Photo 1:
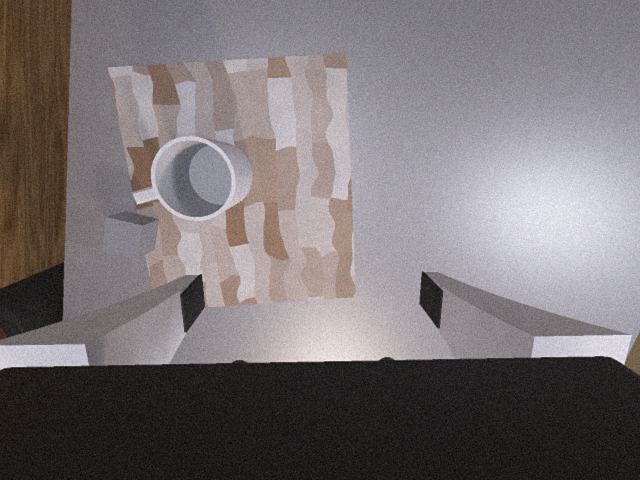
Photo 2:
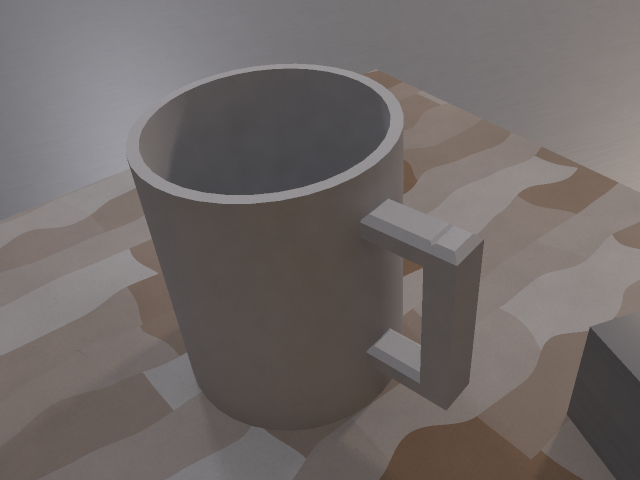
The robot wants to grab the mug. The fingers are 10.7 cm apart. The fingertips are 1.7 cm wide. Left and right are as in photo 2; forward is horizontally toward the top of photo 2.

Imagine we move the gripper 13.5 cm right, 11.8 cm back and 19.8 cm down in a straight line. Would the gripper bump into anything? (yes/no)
no
